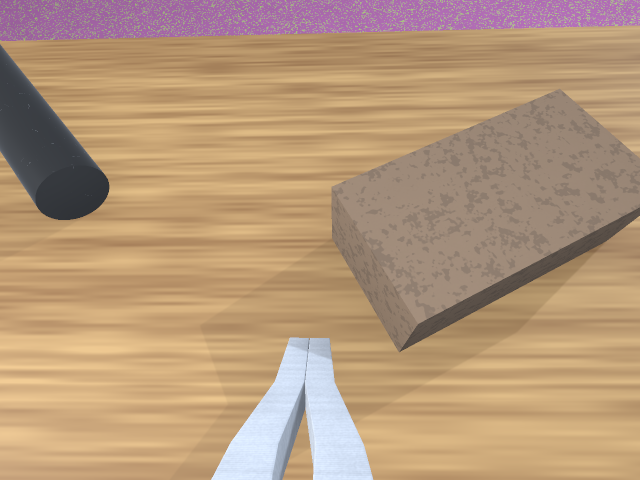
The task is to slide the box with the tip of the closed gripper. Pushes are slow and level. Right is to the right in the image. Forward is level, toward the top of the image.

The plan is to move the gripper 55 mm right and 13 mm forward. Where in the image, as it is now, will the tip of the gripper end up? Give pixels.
(438, 319)

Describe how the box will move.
It slides, and turns counterclockwise by about 15° (seen from above).
